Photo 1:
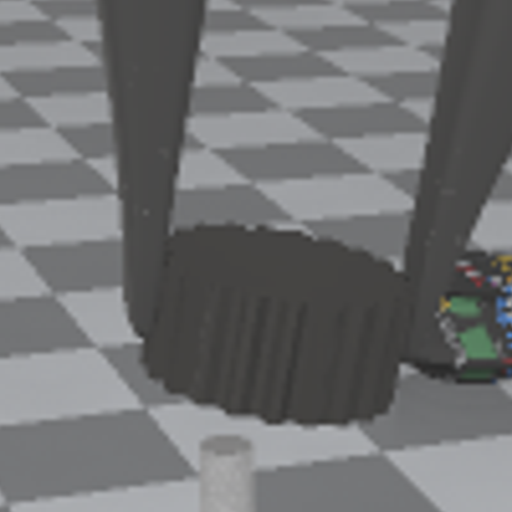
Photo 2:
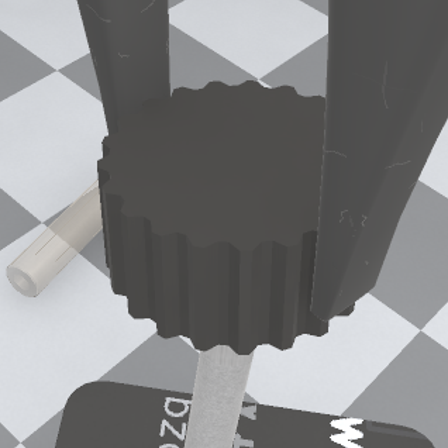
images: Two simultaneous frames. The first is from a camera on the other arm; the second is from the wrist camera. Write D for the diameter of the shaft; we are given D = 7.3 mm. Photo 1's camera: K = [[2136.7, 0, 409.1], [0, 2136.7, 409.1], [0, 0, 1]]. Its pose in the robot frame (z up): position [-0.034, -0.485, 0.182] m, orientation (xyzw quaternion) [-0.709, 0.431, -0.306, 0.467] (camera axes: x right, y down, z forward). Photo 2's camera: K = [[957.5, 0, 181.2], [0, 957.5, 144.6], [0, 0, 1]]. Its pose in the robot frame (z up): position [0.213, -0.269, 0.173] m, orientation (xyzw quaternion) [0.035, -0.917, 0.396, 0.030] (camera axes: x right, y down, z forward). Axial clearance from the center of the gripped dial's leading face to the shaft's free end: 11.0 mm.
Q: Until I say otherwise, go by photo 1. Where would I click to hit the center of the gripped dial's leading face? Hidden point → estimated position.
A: (267, 378)

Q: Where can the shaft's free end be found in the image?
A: (226, 444)

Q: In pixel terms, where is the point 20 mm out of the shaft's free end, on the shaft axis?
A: (226, 308)

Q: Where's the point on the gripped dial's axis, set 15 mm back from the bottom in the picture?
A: (286, 273)

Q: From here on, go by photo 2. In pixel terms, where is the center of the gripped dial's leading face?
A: (237, 255)

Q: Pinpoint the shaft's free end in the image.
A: (228, 343)

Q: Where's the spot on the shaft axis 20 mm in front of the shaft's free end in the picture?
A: (247, 247)

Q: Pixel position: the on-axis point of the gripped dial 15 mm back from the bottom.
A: (238, 164)

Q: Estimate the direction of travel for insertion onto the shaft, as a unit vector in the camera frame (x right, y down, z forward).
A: [-0.08, 0.72, 0.68]

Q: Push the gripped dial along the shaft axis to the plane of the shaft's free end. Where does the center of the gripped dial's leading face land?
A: (227, 305)

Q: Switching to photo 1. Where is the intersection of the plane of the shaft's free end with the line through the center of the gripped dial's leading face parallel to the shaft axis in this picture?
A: (266, 453)

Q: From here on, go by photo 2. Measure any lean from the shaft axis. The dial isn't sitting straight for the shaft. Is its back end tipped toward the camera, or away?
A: Away

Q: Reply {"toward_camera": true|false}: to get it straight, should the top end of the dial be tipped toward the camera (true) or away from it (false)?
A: {"toward_camera": true}

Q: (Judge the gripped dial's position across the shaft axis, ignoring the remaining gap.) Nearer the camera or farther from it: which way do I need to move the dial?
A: Nearer the camera.

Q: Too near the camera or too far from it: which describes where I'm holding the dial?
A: Too far from it.
